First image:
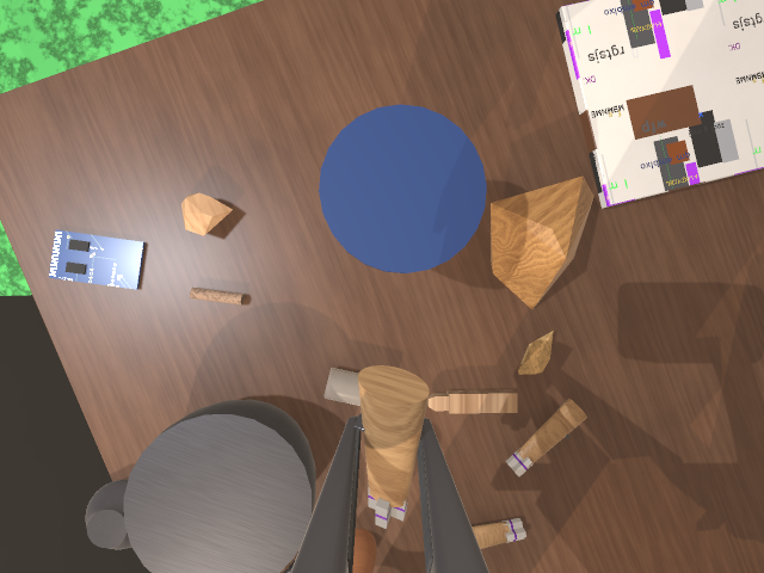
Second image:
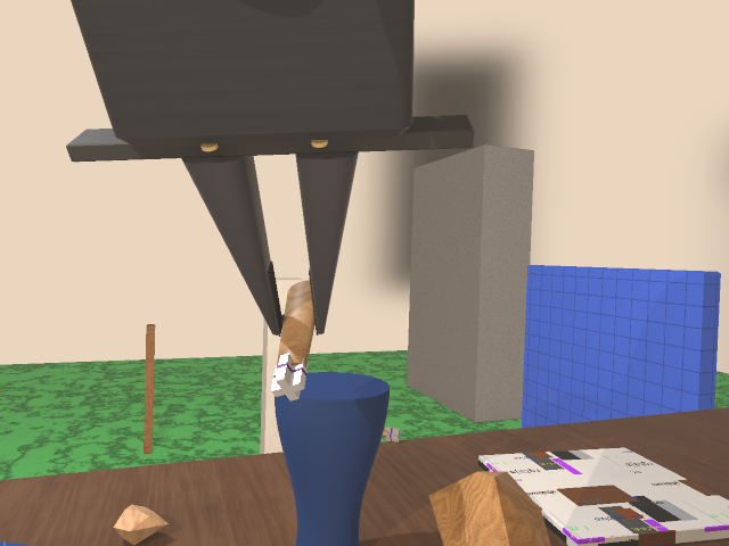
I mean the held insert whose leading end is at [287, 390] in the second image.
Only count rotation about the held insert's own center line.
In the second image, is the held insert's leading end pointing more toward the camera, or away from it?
Toward
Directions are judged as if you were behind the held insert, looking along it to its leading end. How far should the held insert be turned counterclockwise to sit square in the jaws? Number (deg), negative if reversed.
+20
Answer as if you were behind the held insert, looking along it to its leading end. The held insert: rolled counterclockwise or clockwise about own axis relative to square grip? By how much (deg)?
Clockwise, 20°
